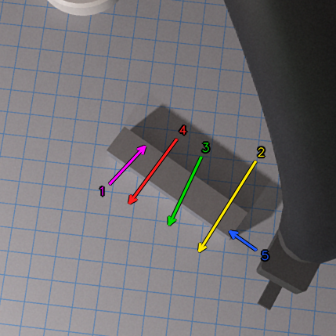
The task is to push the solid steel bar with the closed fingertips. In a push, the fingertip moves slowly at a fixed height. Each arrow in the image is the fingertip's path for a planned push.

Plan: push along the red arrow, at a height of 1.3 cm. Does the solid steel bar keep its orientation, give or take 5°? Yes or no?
No
